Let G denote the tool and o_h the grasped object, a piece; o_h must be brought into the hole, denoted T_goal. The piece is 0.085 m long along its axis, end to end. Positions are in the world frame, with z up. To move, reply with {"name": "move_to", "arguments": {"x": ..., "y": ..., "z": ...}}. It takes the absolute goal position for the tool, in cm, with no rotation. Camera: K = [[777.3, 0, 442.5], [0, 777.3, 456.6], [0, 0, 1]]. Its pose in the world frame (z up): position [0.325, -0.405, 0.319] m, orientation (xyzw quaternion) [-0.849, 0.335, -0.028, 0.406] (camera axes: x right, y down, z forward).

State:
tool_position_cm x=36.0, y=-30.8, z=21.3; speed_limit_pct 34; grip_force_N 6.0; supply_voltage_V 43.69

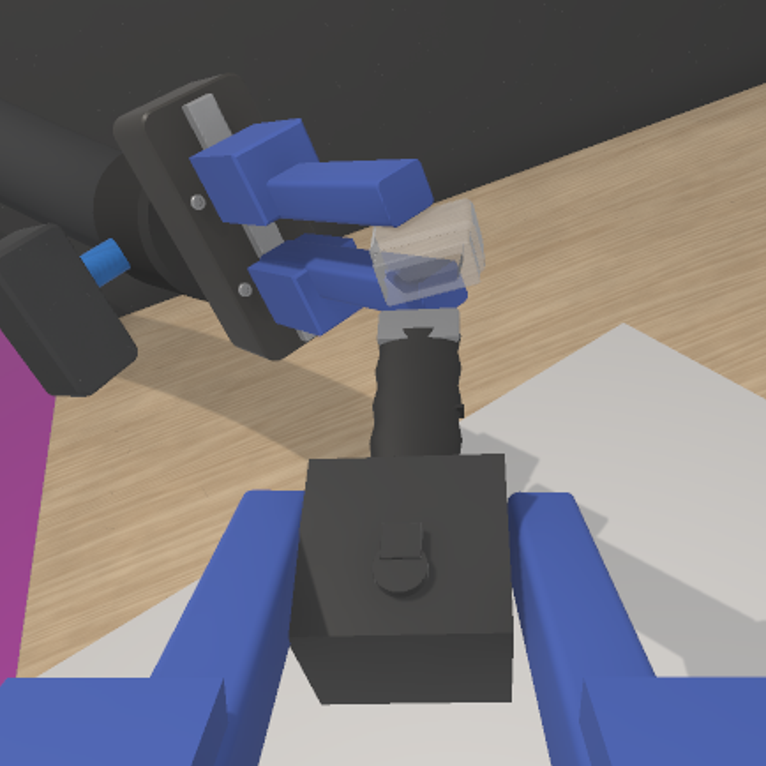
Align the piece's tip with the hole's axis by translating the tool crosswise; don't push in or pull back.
{"name": "move_to", "arguments": {"x": 36.2, "y": -30.9, "z": 21.5}}
